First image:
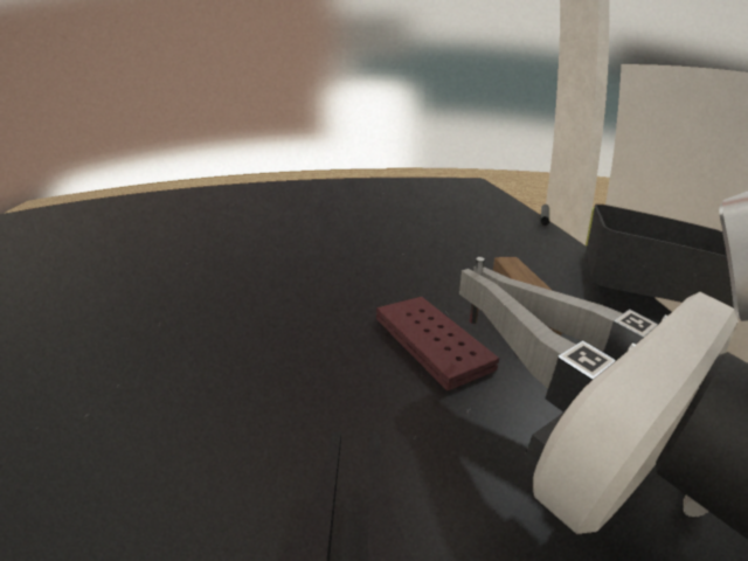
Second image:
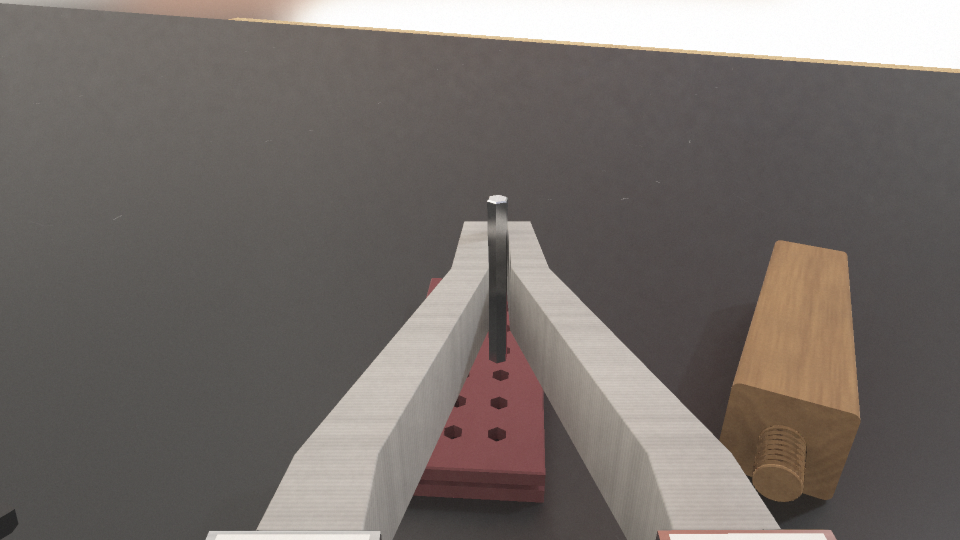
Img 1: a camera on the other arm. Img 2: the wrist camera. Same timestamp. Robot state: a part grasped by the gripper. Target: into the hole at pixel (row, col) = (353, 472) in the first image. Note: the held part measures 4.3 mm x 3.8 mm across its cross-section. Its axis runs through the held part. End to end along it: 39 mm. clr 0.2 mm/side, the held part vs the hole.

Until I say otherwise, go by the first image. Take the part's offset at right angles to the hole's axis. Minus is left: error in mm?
-2.7 mm
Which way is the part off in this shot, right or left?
It's off to the left.
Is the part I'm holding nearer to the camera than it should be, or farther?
It's farther than it should be.
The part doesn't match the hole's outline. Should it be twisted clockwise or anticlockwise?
anticlockwise
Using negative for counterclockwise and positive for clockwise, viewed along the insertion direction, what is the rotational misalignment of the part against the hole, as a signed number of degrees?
+6°
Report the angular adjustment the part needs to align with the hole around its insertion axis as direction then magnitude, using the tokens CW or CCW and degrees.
CCW 6
